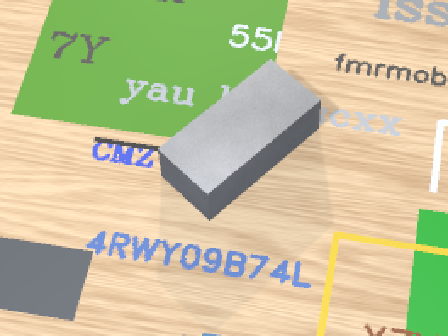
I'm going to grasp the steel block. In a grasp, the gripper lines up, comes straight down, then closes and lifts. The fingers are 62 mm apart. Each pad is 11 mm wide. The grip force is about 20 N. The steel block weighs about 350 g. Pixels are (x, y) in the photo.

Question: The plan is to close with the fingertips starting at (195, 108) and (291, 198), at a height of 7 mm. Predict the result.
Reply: It's held firmly, and lifts cleanly.
